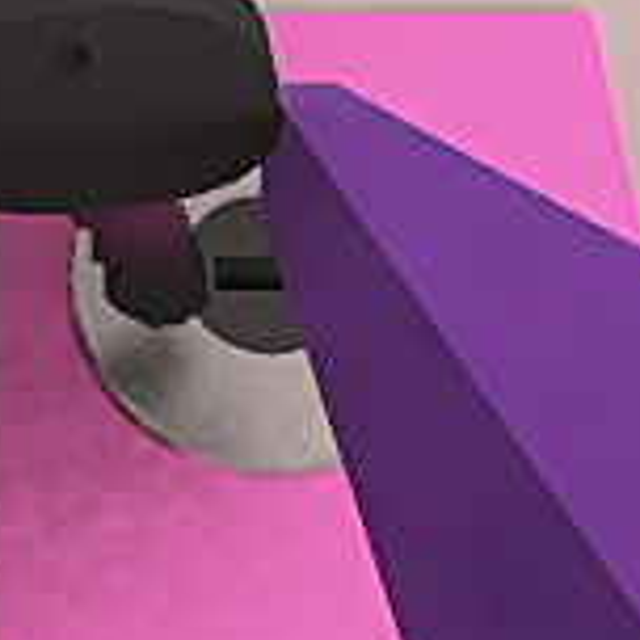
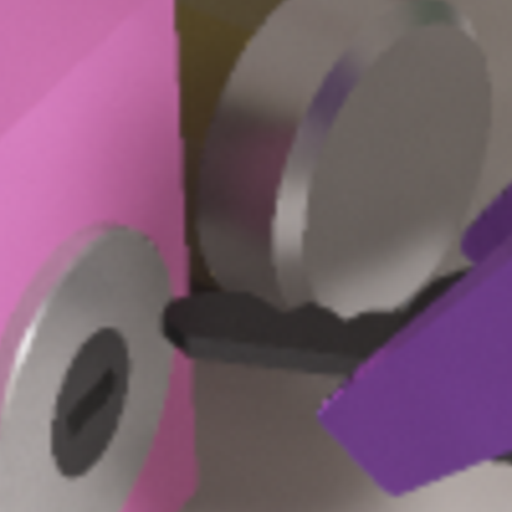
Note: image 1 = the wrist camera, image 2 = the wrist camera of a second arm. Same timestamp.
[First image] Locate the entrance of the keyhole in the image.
(265, 273)
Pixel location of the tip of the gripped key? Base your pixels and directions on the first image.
(166, 312)
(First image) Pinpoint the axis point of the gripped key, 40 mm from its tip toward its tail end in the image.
(55, 32)
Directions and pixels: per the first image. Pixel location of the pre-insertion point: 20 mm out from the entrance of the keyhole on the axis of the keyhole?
(299, 147)
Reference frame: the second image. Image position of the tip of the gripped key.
(165, 317)
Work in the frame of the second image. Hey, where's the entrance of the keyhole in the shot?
(90, 402)
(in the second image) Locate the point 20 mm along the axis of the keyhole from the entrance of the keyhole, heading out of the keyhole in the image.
(297, 464)
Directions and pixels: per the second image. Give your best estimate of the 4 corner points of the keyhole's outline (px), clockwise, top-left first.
(112, 364), (114, 390), (68, 441), (66, 415)
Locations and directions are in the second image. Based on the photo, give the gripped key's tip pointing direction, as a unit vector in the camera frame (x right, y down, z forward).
[-0.97, -0.10, 0.20]
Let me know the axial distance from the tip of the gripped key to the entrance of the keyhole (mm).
3 mm
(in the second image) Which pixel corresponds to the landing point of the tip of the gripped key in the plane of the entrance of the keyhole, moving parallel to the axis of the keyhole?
(135, 309)
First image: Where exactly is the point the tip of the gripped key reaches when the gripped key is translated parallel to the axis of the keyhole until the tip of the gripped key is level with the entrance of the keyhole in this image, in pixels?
(163, 328)
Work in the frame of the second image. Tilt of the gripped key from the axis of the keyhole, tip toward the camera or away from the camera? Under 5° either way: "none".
toward
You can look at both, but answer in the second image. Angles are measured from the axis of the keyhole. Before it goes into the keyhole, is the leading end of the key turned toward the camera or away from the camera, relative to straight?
toward
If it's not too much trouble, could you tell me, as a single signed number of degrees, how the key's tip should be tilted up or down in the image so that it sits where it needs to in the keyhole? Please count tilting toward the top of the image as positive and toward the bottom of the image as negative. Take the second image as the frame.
+9°
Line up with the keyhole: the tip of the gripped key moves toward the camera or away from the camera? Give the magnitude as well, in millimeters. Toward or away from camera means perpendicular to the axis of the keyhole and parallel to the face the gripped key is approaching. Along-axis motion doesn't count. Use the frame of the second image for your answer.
toward, 3 mm
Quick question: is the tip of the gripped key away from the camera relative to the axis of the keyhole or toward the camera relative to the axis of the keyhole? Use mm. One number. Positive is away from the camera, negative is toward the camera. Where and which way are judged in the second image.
3
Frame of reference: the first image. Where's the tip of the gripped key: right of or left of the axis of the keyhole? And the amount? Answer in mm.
left, 7 mm
